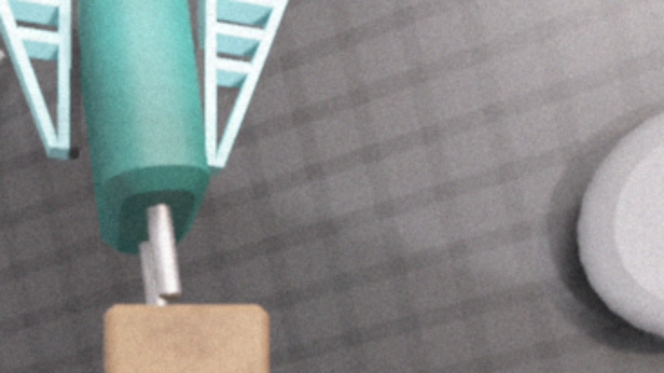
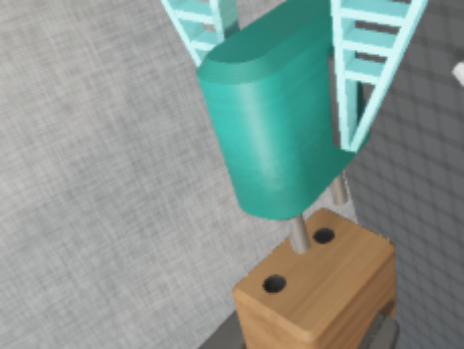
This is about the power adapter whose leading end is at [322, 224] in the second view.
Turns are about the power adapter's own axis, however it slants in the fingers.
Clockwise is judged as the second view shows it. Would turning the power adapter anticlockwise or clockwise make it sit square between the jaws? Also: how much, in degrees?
6° anticlockwise
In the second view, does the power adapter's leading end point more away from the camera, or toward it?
Away
